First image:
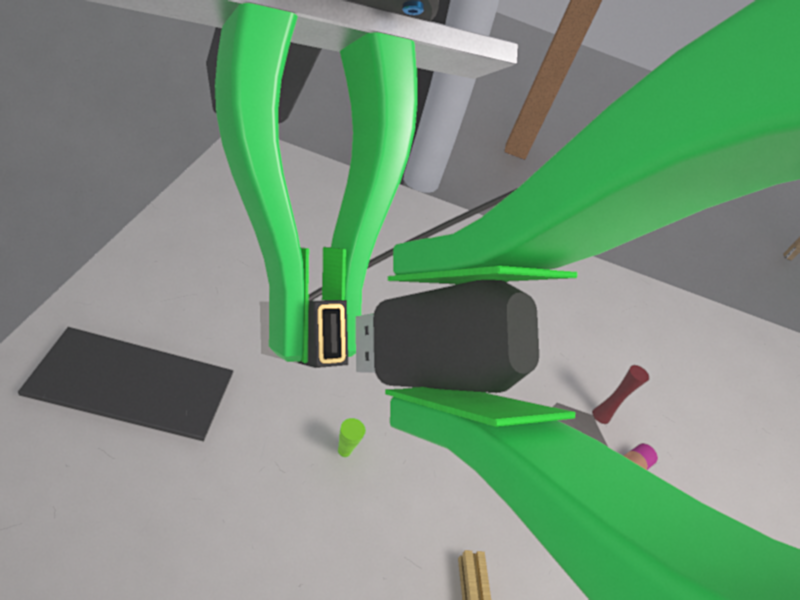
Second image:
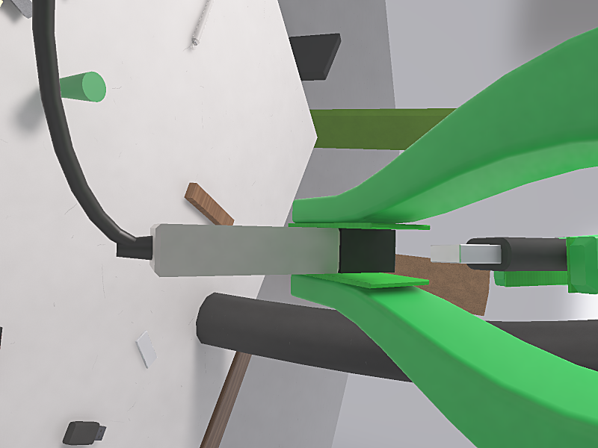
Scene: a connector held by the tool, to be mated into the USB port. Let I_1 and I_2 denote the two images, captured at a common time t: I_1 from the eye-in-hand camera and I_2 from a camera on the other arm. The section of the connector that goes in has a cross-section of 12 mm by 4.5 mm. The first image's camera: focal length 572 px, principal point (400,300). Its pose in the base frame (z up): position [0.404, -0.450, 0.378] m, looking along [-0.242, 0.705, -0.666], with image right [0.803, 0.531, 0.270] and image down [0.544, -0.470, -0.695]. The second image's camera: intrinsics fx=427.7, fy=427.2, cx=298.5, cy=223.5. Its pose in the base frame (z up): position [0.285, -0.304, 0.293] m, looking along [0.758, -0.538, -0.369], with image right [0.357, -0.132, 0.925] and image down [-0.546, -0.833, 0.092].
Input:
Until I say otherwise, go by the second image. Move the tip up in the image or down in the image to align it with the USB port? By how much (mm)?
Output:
1.1 mm up

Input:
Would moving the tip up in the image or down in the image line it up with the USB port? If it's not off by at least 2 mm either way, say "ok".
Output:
ok

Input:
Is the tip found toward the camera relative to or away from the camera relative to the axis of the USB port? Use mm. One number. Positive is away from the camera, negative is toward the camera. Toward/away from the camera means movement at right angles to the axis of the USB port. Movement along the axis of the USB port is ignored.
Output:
+1.3

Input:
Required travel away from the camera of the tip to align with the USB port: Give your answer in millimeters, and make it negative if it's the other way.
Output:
-1.3

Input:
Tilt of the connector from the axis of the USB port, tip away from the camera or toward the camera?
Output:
Away

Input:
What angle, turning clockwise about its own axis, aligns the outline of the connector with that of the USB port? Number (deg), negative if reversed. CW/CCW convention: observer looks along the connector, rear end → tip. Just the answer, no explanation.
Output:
-3
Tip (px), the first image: (364,344)
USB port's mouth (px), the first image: (331,333)
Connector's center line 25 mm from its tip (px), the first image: (426,339)
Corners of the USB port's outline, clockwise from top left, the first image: (321,308), (340,307), (342,358), (322,360)
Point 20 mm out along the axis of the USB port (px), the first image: (367,337)
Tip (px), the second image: (444,253)
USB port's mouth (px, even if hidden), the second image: (375,248)
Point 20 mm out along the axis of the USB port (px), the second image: (445,249)
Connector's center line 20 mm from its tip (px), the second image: (509,254)
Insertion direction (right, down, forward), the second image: [-0.92, -0.03, -0.38]
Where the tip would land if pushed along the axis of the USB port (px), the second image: (372,253)
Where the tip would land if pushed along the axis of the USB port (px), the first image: (327,339)
